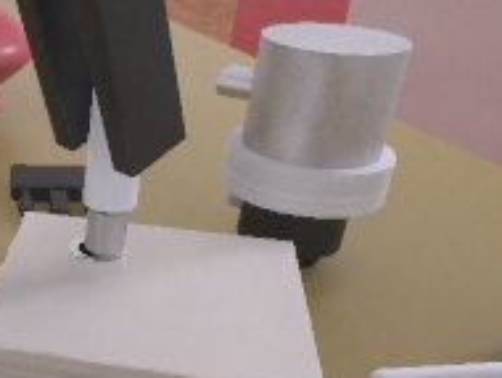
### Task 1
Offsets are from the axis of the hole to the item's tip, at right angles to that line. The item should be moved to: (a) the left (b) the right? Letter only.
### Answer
a
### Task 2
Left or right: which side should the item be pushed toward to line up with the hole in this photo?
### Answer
left
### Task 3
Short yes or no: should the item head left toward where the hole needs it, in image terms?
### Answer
Yes
